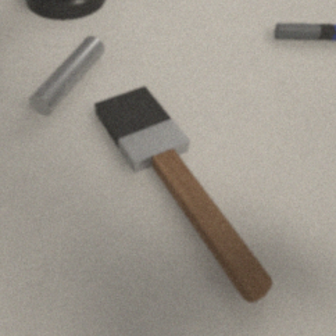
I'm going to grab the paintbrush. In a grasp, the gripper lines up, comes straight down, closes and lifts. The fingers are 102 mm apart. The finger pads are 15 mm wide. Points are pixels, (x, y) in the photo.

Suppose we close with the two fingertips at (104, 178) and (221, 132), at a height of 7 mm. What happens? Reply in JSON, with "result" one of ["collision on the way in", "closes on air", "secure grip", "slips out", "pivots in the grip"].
{"result": "secure grip"}
